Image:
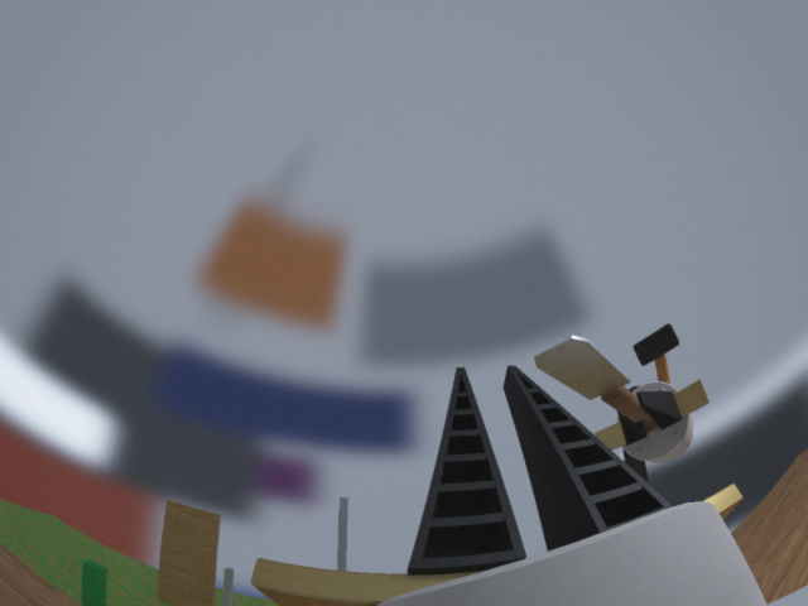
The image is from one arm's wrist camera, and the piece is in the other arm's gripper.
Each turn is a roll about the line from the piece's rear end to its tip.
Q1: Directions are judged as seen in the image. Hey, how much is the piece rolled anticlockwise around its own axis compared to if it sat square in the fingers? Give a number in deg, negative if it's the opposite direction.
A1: -4
